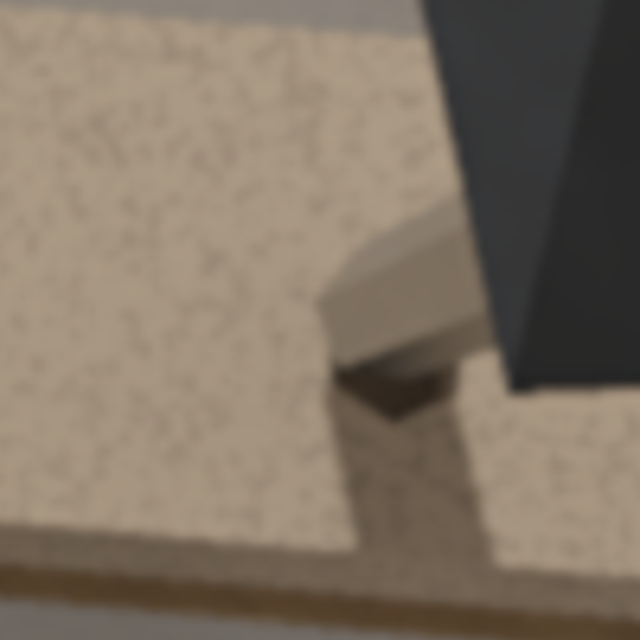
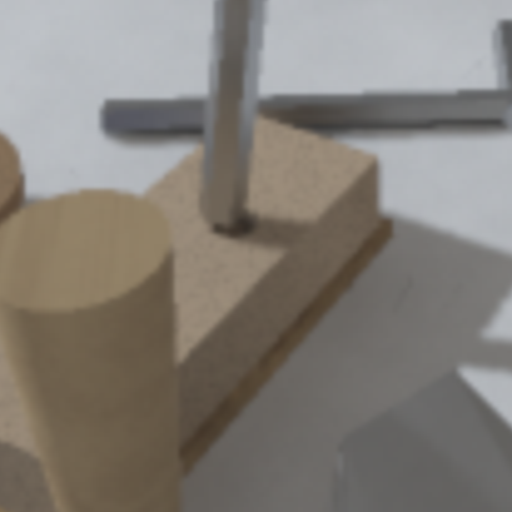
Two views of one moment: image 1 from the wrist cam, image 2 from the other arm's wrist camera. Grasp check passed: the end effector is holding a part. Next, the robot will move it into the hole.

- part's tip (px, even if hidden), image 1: (378, 314)
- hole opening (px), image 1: (396, 350)
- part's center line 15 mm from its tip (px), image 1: (442, 286)
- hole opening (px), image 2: (235, 222)
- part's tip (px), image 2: (222, 213)
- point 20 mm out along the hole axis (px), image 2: (225, 119)
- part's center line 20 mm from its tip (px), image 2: (231, 109)
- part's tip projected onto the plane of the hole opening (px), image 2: (223, 224)
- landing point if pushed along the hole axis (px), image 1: (373, 324)
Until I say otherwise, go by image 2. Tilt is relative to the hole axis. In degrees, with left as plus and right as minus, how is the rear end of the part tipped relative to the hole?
-8°
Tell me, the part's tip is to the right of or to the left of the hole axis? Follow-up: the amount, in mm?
left, 1.9 mm
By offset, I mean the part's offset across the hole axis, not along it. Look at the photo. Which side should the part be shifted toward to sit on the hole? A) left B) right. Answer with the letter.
B
